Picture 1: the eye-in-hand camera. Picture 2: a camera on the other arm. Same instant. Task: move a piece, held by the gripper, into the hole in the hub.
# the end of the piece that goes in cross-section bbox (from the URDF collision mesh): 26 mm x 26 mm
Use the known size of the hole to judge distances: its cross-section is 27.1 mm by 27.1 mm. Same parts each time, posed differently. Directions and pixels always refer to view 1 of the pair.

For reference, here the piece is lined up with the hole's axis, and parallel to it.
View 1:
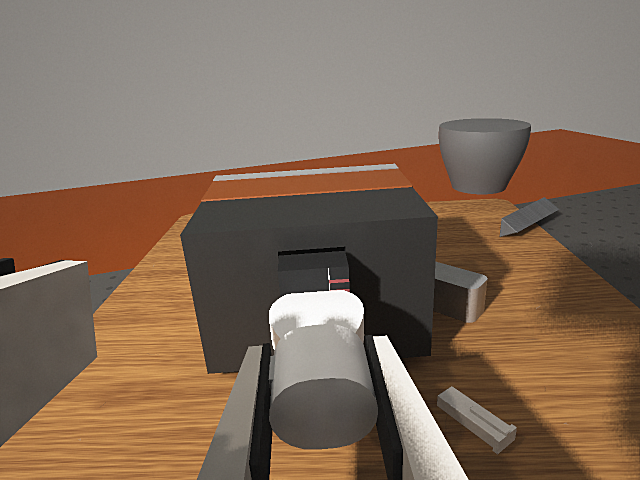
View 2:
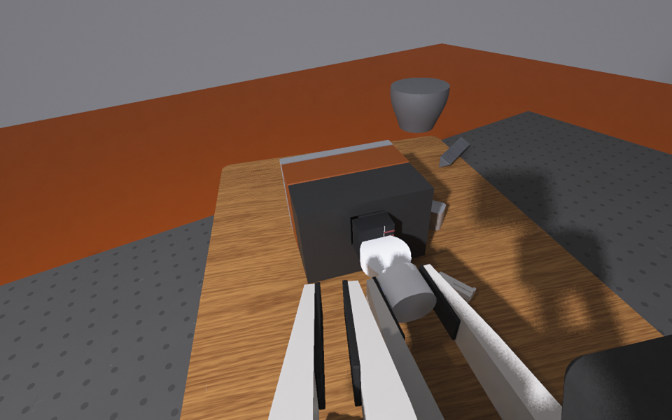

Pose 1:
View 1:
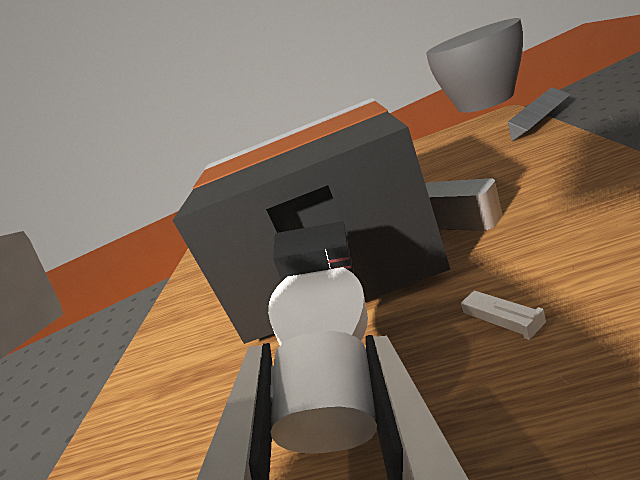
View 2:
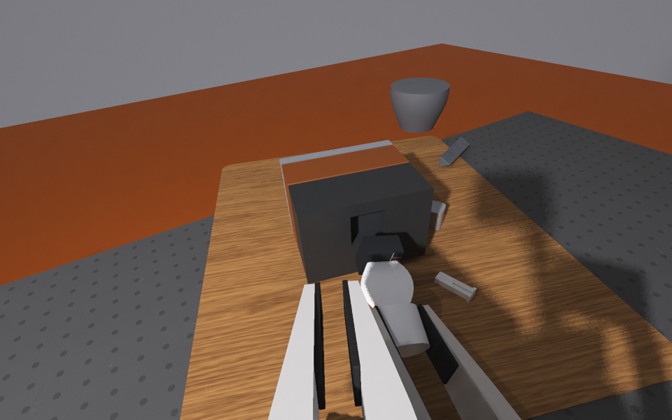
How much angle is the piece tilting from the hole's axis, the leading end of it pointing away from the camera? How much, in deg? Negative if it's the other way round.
-15
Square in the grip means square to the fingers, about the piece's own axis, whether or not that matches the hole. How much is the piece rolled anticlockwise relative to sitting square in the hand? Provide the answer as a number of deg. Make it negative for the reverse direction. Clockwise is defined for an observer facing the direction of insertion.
+9
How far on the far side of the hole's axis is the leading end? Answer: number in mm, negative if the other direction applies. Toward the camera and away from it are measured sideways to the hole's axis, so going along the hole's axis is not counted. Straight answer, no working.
+5.0
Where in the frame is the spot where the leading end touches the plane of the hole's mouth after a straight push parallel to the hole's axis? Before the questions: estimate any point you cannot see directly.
x=314, y=236

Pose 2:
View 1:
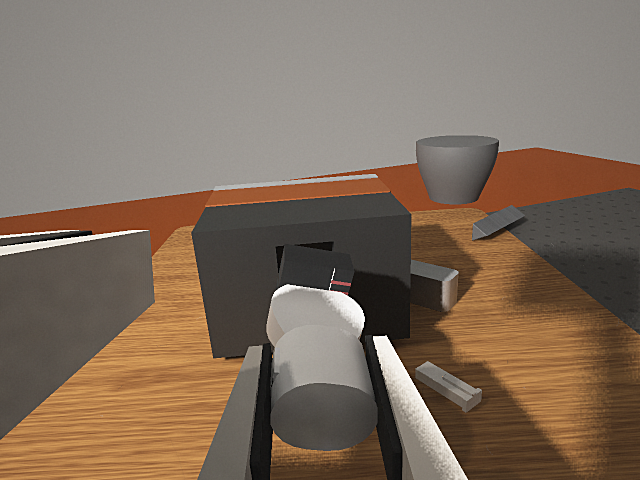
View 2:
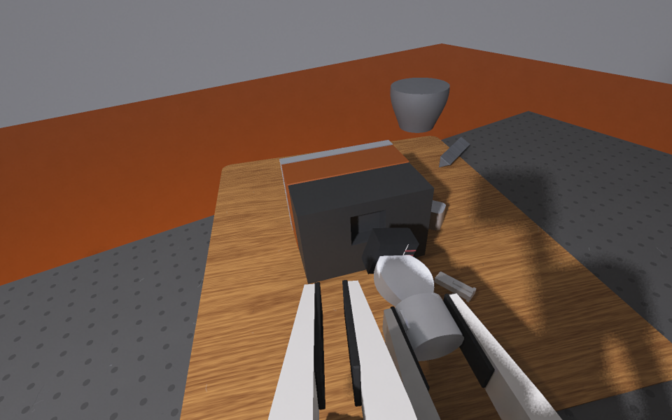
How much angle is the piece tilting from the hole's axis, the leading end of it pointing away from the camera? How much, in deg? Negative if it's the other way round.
-5
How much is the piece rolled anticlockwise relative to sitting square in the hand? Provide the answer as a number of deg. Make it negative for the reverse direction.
-15
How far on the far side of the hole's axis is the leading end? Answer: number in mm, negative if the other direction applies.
-10.5
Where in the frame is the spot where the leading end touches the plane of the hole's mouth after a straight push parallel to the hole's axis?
x=306, y=249

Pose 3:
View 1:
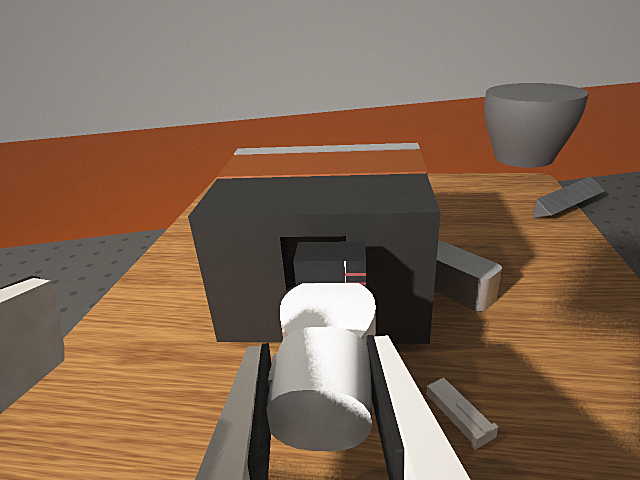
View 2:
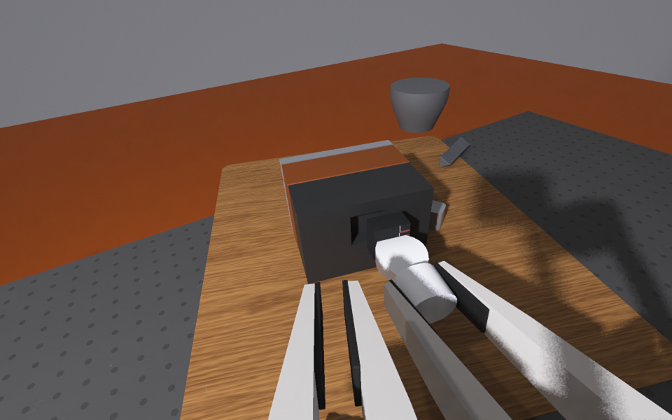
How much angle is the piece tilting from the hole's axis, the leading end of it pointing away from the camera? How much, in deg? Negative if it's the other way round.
0
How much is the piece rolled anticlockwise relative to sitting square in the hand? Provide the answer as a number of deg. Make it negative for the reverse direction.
0
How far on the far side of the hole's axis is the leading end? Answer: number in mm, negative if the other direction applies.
-4.4
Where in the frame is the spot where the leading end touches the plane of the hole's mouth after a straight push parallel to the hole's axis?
x=334, y=258

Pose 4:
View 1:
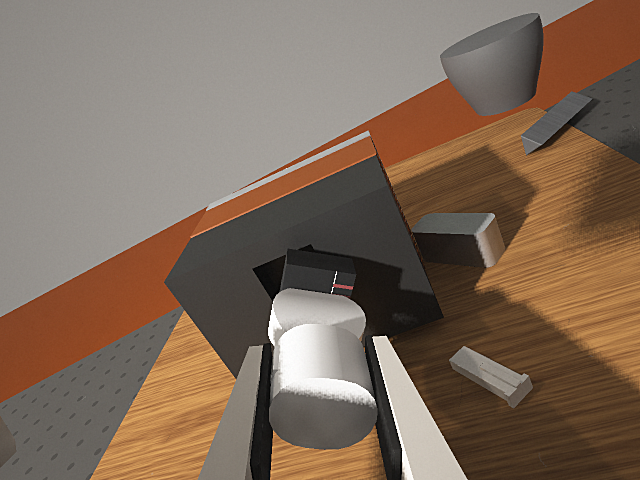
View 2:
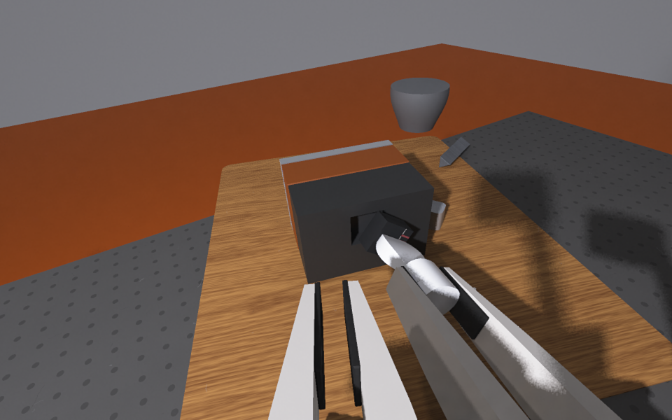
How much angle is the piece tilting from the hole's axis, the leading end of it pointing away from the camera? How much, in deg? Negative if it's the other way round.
+4
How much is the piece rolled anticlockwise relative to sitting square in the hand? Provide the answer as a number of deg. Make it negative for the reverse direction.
-14
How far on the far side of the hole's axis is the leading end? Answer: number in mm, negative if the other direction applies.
-3.8
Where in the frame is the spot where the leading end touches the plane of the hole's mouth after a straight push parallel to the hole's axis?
x=314, y=275

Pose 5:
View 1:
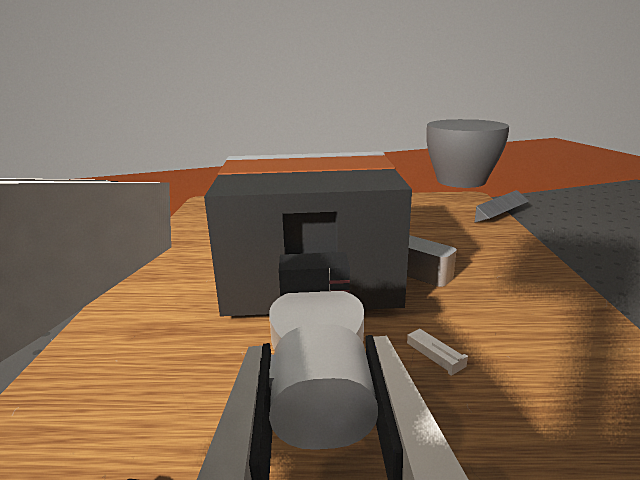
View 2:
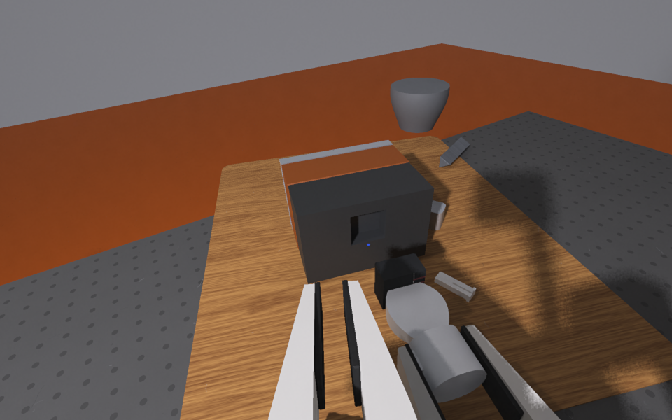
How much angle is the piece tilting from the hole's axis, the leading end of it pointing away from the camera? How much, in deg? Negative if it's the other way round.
0
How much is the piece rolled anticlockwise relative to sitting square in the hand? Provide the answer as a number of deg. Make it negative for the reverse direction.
-2
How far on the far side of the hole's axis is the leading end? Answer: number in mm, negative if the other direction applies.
-0.3
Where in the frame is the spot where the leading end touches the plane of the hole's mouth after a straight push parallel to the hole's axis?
x=310, y=237
